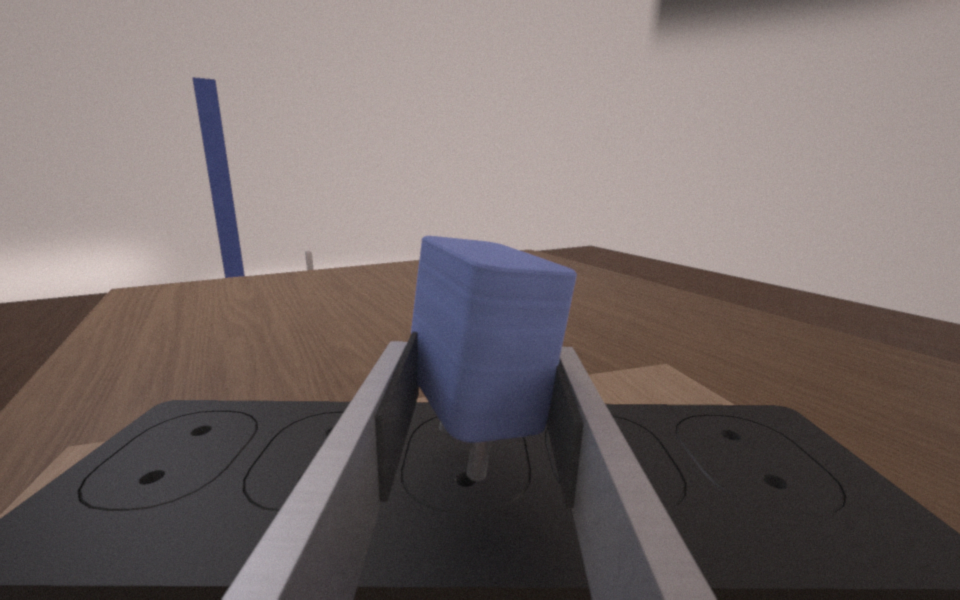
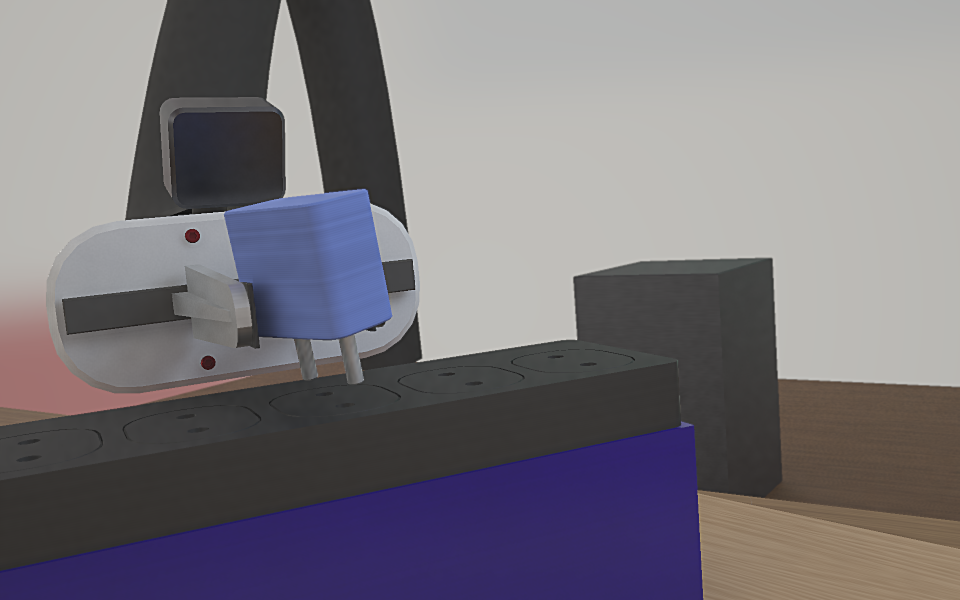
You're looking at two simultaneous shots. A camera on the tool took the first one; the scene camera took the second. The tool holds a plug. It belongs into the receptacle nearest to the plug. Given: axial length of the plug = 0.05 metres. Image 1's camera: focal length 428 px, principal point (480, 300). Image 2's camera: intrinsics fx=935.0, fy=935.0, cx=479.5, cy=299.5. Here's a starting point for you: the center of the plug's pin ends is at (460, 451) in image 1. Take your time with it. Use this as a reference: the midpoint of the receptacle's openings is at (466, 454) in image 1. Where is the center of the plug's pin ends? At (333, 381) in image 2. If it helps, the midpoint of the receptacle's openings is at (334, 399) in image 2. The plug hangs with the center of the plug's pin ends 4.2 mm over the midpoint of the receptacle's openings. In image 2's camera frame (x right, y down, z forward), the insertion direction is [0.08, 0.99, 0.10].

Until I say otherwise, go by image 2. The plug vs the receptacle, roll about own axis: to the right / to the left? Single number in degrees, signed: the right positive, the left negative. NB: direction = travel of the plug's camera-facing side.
23.9

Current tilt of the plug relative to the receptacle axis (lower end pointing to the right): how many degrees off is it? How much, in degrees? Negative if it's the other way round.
6.5

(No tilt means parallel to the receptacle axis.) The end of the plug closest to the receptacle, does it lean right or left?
It leans right.

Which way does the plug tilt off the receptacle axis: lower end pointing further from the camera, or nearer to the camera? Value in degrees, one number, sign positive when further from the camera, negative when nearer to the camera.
5.0

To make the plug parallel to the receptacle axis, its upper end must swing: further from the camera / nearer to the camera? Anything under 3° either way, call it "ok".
further

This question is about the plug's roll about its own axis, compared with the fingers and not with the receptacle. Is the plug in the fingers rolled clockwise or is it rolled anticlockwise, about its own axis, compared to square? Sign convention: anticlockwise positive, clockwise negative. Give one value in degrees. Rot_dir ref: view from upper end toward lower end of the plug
25.3

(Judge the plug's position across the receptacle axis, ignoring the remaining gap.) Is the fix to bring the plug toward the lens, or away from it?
Toward the lens, 5 mm.
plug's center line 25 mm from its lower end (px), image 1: (475, 358)
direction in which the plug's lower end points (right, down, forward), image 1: [-0.15, 0.96, 0.24]
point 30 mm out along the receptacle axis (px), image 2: (323, 289)
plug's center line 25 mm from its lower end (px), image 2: (314, 293)
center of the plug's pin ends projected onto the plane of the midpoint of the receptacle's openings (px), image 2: (334, 395)
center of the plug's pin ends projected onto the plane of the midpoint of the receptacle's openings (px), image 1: (460, 466)

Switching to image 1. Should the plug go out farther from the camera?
Yes

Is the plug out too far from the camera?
No

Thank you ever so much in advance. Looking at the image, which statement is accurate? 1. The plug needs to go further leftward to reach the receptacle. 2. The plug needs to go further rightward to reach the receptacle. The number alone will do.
2

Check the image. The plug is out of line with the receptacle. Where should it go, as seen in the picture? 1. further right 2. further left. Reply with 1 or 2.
1
